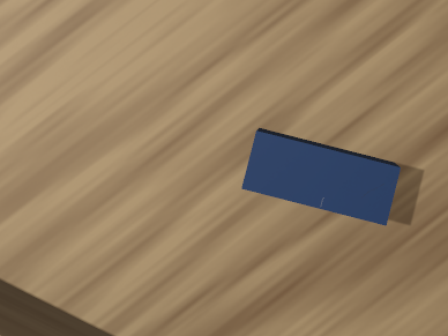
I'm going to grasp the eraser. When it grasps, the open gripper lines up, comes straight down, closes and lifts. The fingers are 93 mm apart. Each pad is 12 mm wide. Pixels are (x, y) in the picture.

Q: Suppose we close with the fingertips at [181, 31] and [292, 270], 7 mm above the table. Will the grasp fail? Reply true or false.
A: true
